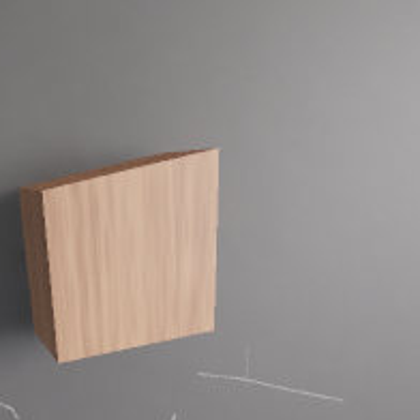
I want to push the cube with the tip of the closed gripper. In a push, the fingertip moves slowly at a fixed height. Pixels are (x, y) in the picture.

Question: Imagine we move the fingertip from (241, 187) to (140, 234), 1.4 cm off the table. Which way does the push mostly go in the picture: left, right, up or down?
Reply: left

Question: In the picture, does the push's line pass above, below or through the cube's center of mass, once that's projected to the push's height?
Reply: Through it

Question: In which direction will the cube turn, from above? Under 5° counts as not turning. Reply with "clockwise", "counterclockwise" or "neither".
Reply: neither
